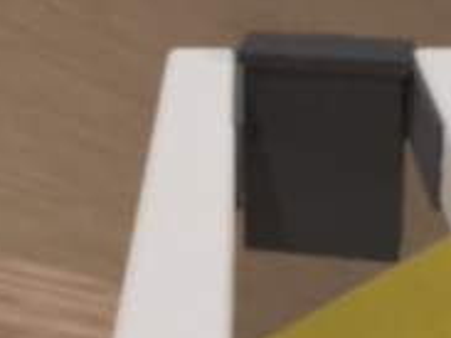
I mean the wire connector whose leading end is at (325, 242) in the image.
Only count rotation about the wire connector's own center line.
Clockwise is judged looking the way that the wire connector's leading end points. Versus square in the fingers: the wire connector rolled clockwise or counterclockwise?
clockwise
